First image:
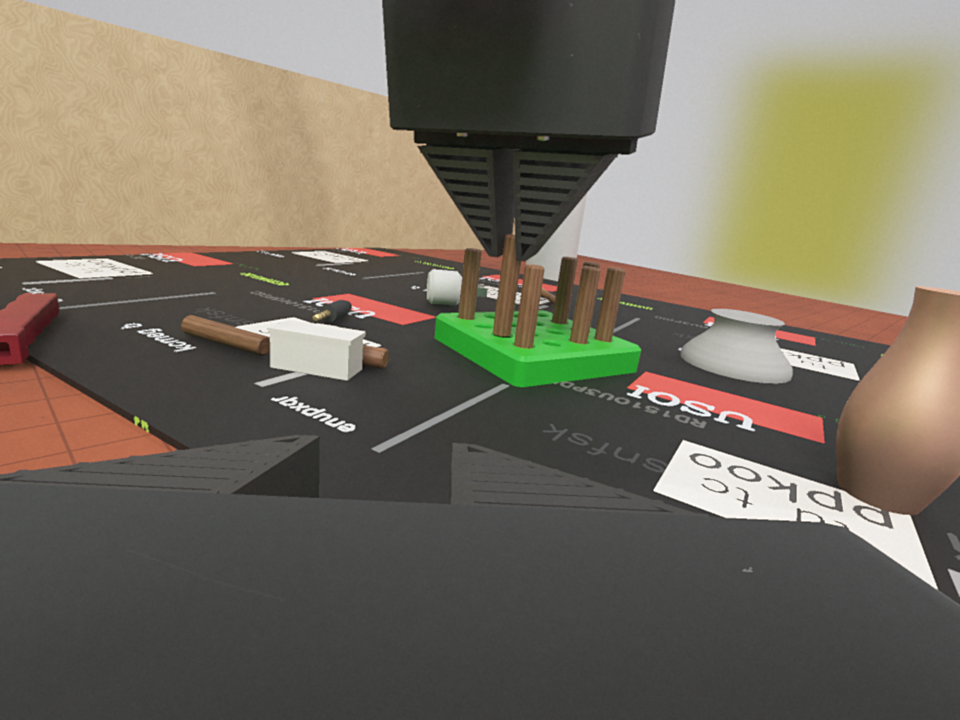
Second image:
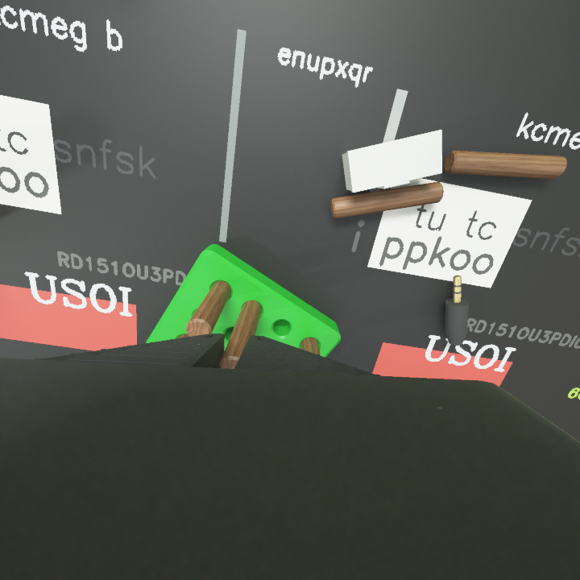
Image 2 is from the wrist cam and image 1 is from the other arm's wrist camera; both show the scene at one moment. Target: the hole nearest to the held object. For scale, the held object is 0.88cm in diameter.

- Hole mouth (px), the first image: (502, 334)
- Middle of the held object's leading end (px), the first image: (501, 334)
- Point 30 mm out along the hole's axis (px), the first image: (510, 272)
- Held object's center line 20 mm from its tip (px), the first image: (507, 294)
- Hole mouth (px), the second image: (252, 310)
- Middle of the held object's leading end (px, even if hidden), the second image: (252, 308)
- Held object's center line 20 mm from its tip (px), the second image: (245, 328)
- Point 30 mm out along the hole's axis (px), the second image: (243, 345)
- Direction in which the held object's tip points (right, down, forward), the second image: [0.01, -0.35, 0.94]
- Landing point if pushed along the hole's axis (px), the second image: (252, 307)
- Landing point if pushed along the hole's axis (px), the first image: (501, 335)
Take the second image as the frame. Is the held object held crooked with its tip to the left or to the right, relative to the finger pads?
Right
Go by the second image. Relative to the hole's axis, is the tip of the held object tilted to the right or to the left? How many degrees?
Right, 1 degree
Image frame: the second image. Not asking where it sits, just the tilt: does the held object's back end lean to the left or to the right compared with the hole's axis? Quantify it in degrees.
Left, 1 degree
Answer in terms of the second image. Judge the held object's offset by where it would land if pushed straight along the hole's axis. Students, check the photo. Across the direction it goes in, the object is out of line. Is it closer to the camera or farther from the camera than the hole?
Closer
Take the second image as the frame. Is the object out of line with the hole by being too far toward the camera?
Yes
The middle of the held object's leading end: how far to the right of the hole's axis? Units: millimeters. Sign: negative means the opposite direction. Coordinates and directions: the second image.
-0.4
